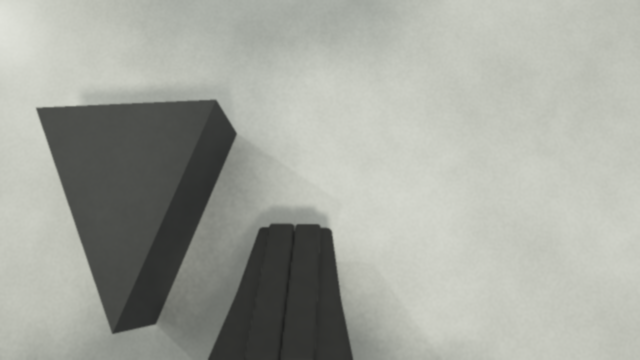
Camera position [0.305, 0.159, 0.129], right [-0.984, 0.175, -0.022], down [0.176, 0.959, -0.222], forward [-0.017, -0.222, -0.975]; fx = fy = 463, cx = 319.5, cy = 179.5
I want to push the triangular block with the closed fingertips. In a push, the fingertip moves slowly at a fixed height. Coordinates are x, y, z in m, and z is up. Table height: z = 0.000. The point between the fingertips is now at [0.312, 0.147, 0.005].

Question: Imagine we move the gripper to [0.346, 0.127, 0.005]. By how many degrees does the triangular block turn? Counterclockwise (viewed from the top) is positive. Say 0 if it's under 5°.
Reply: 0
